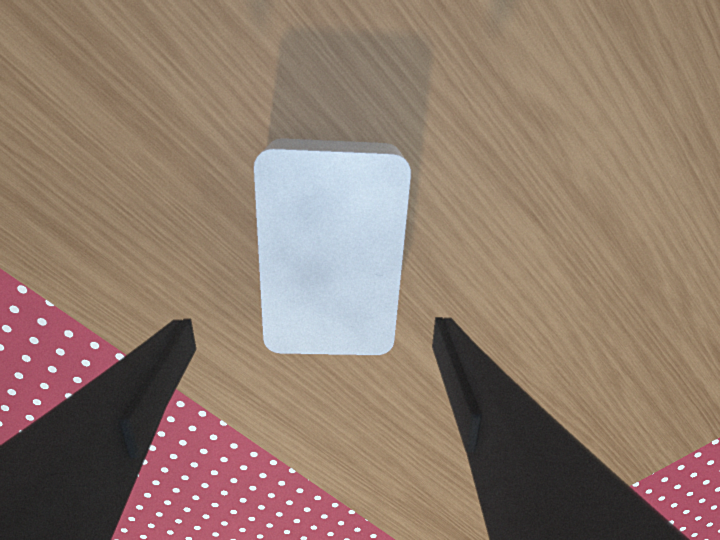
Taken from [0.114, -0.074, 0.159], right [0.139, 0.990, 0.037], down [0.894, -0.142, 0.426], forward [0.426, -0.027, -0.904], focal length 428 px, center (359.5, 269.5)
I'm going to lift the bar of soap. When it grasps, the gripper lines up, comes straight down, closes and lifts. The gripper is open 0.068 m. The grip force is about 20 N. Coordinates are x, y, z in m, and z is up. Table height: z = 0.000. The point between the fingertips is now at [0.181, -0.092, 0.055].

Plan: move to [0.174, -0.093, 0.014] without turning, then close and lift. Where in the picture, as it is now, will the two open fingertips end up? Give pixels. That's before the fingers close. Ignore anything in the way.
[222, 254] and [409, 254]

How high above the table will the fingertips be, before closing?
0.014 m

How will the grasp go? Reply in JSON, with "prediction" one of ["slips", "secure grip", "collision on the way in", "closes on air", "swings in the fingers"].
{"prediction": "secure grip"}

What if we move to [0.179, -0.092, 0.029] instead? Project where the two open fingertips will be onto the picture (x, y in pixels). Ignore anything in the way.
[217, 286] and [418, 285]

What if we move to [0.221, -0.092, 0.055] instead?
[232, 437] and [441, 433]

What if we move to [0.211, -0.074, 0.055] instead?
[281, 405] and [496, 402]

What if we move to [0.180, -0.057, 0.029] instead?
[320, 272] and [519, 272]
